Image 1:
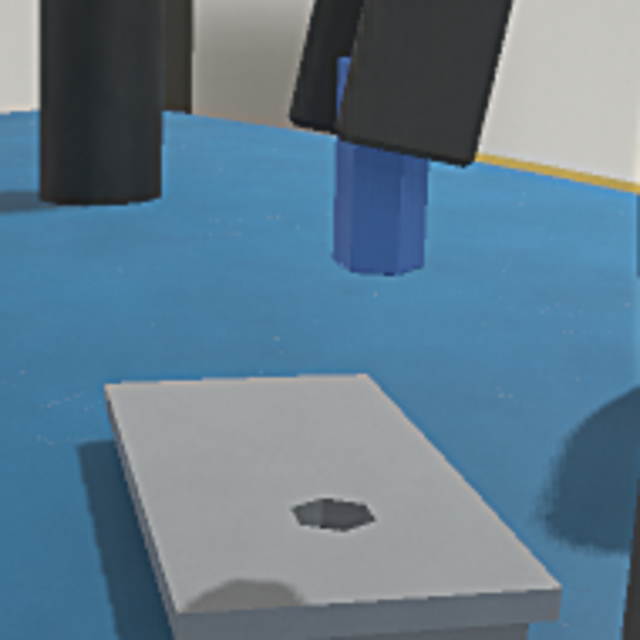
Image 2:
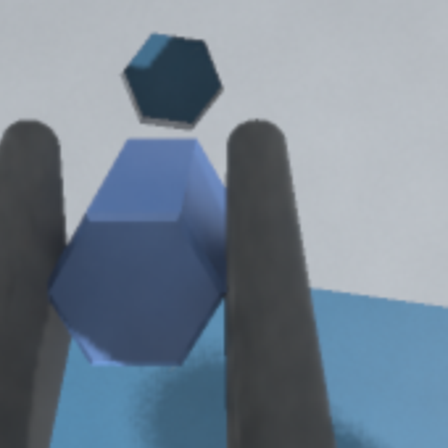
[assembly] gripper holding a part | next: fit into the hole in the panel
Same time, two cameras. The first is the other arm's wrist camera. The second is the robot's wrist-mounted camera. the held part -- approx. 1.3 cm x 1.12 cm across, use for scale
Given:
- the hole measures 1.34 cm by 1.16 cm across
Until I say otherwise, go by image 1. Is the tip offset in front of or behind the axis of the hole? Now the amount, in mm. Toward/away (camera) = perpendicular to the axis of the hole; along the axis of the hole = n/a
Behind, 2.2 mm

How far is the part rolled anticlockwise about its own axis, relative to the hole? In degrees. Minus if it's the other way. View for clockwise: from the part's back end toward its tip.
8

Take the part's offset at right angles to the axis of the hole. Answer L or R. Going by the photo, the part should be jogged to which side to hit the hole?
L

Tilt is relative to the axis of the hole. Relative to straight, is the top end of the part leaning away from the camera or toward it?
It leans 2 degrees toward the camera.

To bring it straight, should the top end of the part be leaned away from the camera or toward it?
Lean it 2 degrees away from the camera.
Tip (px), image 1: (377,265)
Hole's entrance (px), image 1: (333,514)
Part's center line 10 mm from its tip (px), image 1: (380,197)
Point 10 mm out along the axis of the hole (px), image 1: (336,450)
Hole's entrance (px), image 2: (172,82)
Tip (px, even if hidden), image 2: (163,195)
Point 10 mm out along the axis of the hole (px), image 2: (170,95)
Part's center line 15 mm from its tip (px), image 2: (150,237)
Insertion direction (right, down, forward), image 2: [0.02, -0.32, 0.95]
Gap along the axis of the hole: 37.4 mm
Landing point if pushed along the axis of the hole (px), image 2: (173,122)
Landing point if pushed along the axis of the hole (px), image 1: (364,510)

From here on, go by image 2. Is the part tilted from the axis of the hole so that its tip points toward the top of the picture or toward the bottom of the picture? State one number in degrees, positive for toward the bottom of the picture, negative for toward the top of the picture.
1

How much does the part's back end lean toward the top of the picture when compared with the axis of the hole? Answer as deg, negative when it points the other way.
1
